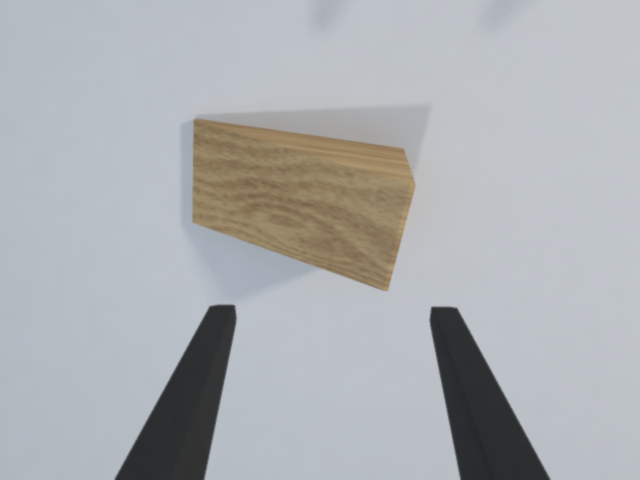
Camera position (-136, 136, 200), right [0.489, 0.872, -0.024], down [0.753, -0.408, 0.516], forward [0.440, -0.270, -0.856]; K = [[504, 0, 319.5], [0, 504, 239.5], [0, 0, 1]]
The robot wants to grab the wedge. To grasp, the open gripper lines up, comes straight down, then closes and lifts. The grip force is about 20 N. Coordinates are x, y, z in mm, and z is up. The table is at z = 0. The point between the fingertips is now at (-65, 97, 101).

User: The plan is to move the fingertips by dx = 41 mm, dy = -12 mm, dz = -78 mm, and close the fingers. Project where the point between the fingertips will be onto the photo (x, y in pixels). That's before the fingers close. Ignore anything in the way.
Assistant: (354, 271)

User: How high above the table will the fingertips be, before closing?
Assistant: 22 mm

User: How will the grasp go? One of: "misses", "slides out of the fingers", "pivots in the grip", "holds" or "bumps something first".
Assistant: slides out of the fingers

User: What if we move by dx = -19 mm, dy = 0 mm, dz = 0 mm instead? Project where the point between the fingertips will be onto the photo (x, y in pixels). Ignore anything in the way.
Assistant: (293, 256)

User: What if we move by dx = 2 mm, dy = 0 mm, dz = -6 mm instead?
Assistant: (336, 303)

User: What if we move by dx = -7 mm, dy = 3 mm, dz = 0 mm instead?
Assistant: (328, 287)

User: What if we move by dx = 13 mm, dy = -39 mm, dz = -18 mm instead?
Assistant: (245, 349)

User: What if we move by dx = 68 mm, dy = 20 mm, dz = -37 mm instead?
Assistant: (470, 355)

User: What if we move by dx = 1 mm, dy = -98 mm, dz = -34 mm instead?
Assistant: (95, 354)
